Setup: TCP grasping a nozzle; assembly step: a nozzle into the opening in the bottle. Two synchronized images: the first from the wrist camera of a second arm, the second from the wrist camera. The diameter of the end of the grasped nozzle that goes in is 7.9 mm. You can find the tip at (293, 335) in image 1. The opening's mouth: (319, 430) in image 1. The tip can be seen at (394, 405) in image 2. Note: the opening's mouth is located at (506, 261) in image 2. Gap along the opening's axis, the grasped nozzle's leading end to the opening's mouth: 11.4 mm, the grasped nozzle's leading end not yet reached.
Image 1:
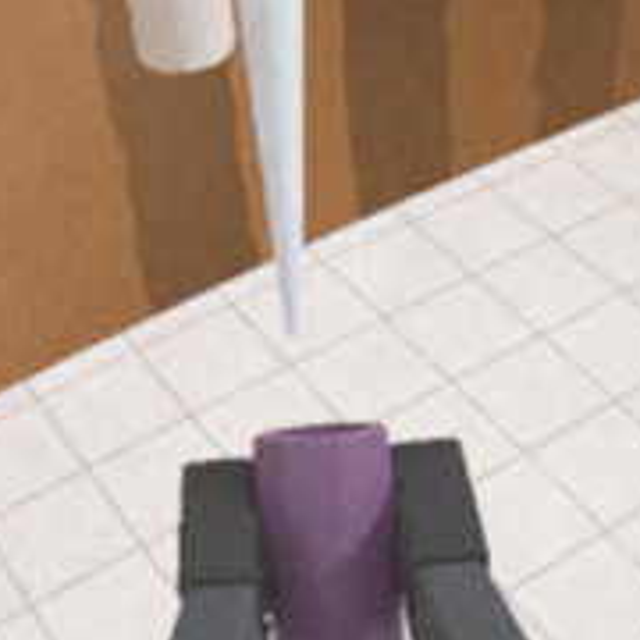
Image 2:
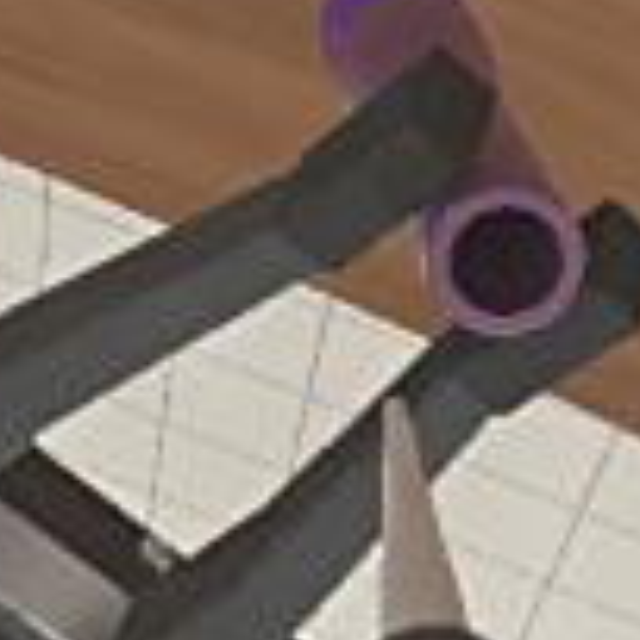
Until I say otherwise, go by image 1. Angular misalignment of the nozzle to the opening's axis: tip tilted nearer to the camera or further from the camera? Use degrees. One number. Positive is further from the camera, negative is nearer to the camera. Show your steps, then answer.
Tip at (293, 335)
30 mm back along its center line: (272, 28)
If it were straight, that would be at (265, 33)
The difference has a component of 5.0 px nearer to the camera
At about 1.91 px/mm, that's 5.0 / 1.91 = 2.6 mm
Its back end leans asin(2.6 / 30) = 5° that way, so its tip points further from the camera
Answer: 5

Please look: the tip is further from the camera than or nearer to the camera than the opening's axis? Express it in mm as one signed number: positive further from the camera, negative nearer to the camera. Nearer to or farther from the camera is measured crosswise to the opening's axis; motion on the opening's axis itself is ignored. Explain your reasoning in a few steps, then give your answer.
Image 1: tip at (293, 335), opening at (319, 430)
Image 2: tip at (394, 405), opening at (506, 261)
Let g be the gap along the axis, d the offset away from image 1's camera, and s the offset to the right in image 1
s ≈ -1.7 mm
In image 1 it looks 9.5 mm out along the axis: 0.99 g + 0.12 d = 9.5
In image 2 it looks -14.7 mm across the axis (right is positive): 0.93 d + 0.38 s = -14.7
Solving: g = 11.4 mm, d = -15.1 mm
Answer: -15.1
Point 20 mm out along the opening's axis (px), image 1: (302, 249)
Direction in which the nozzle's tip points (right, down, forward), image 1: [0.07, 0.96, 0.29]
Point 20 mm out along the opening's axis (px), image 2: (539, 332)
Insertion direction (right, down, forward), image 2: [-0.10, -0.56, 0.82]
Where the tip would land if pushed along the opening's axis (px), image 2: (383, 361)
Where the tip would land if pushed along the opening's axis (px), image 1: (304, 450)

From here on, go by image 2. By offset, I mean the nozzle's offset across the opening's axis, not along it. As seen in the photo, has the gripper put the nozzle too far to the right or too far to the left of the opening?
It has put it too far to the left.

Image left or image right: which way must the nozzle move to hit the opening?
Image right
